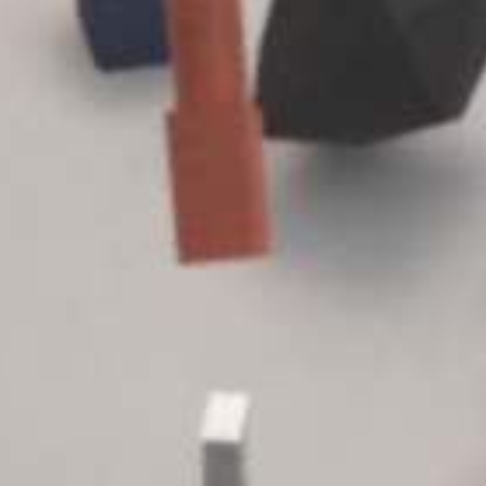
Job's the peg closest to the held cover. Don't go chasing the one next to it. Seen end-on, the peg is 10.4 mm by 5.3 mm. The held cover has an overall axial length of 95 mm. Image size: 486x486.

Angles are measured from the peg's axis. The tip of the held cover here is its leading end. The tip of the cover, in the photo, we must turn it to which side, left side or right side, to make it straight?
left

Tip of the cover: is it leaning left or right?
Right.

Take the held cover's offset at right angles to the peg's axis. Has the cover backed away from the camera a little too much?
Yes

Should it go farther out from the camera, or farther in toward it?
Farther in toward the camera, 2.3 mm.

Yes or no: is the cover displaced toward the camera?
No

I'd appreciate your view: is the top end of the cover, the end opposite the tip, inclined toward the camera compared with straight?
No

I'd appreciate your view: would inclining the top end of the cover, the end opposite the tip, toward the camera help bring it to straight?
Yes
